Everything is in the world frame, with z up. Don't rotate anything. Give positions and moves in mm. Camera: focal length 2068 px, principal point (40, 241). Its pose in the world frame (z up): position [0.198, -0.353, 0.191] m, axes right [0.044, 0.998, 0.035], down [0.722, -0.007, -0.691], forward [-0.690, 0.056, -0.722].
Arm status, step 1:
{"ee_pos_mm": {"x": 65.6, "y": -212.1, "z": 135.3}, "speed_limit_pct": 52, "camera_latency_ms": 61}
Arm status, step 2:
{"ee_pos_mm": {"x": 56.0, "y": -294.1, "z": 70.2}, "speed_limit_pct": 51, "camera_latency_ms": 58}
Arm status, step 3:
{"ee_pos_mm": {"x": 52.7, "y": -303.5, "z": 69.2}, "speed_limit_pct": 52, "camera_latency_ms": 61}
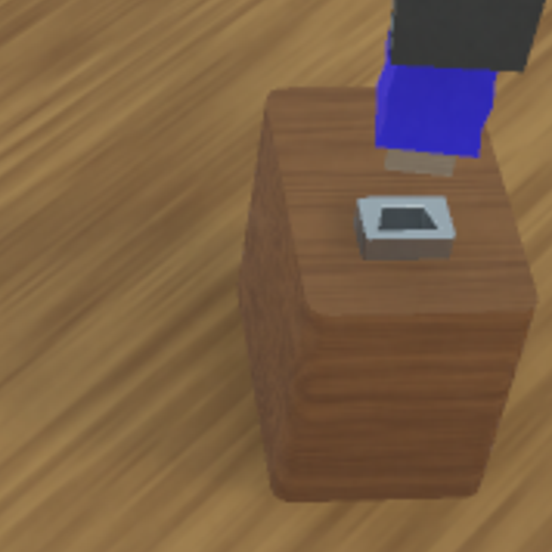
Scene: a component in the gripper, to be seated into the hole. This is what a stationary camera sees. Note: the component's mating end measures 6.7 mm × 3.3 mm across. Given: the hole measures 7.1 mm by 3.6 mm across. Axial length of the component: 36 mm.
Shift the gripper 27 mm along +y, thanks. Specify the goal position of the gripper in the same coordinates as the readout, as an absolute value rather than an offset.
{"x": 52.7, "y": -276.5, "z": 69.2}

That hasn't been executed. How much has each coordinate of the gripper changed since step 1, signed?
{"x": -12.9, "y": -91.4, "z": -66.1}
